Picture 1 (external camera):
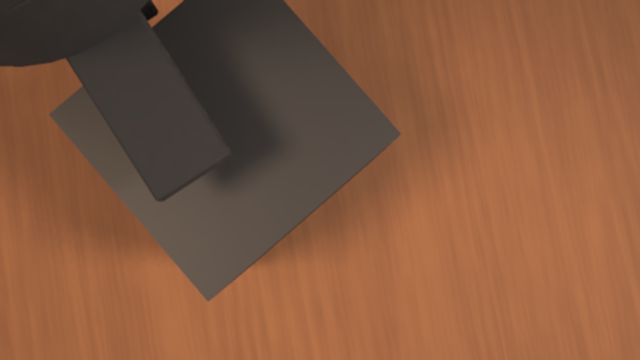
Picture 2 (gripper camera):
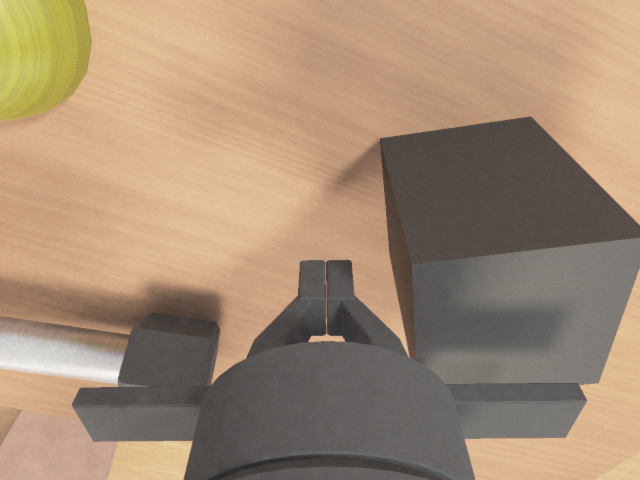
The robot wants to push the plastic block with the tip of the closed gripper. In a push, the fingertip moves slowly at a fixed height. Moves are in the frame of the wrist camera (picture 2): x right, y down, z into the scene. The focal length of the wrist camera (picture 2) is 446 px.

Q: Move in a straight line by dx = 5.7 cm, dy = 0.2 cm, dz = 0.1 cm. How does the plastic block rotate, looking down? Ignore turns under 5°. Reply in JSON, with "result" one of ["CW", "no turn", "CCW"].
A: {"result": "CCW"}

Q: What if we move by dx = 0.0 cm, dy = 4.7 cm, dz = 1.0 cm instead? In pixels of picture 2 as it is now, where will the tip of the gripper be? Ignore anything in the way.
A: [325, 398]

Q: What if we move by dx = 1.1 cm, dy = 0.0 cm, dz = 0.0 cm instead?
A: [357, 278]

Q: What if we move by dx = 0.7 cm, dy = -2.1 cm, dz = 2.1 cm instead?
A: [343, 223]

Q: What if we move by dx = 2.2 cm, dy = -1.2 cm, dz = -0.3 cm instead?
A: [388, 245]

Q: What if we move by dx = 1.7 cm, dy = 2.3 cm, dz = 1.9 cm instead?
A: [367, 330]

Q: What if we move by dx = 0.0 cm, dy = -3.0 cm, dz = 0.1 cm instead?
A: [325, 195]

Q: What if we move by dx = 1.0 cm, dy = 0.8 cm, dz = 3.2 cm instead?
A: [349, 291]
